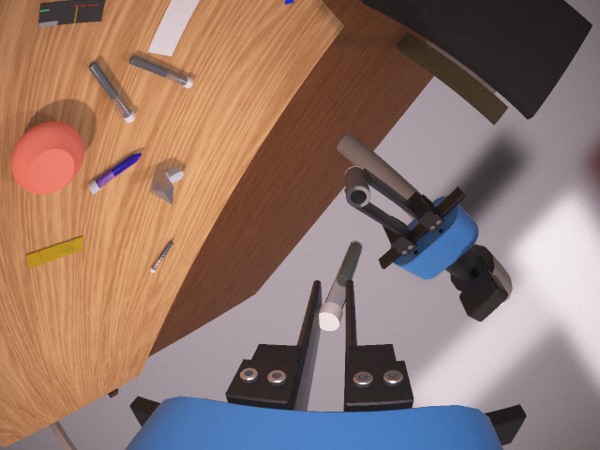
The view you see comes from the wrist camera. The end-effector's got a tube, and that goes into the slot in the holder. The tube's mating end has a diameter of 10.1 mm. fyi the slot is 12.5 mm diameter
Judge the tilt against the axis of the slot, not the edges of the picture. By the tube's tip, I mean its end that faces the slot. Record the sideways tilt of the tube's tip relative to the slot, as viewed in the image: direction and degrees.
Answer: Right, 11°

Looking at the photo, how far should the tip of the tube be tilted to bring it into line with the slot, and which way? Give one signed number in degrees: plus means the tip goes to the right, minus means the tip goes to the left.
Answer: -11°

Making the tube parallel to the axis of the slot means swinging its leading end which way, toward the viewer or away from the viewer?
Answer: toward

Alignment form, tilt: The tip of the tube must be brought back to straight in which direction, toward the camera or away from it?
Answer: The tip must be brought back 13° toward the camera.

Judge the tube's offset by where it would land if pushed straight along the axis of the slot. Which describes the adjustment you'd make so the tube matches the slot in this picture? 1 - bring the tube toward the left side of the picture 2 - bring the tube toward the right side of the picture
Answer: 2

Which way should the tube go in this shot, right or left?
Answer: It should go right.

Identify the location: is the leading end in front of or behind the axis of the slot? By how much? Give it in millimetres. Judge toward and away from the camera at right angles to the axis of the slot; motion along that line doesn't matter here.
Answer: 24.9 mm behind

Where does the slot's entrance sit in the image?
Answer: [358, 197]

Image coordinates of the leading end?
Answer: [356, 246]

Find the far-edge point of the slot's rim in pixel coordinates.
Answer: [359, 204]

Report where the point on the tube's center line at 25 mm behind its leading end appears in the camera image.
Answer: [350, 262]

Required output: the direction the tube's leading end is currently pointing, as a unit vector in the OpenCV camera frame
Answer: [0.33, -0.37, 0.87]

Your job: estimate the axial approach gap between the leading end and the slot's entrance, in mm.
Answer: 28.5

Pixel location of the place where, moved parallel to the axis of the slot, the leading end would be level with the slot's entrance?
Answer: [354, 224]

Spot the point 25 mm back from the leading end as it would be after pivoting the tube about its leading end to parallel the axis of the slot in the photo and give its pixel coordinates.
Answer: [358, 269]
